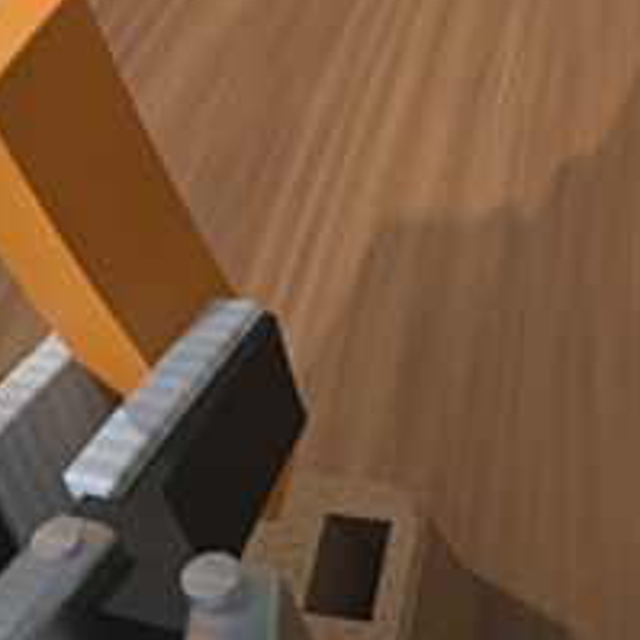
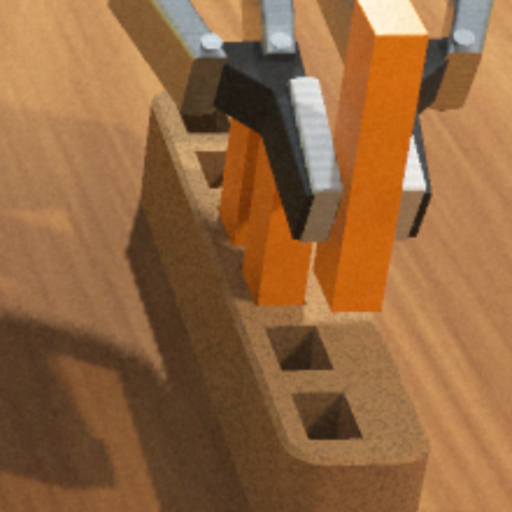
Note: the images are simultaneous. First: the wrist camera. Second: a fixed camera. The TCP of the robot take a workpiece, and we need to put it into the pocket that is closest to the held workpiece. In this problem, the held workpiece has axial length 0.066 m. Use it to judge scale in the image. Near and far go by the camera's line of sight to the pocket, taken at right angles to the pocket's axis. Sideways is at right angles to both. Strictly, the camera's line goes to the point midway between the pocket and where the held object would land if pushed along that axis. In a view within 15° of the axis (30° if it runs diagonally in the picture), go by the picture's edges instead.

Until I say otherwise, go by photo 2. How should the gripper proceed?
It's lined up and straight, so push it straight in.
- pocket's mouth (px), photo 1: (347, 566)
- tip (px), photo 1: (259, 462)
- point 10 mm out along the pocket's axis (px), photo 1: (323, 538)
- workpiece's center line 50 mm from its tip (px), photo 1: (64, 178)
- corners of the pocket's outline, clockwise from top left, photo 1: (326, 512), (392, 520), (371, 623), (302, 612)
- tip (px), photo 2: (346, 291)
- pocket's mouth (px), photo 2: (326, 415)
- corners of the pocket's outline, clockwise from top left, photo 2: (290, 392), (343, 391), (363, 438), (309, 440)
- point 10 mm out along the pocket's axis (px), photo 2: (332, 378)
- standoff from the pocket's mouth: 32.4 mm
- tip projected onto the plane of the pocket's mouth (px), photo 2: (326, 415)
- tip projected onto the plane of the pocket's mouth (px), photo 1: (347, 566)
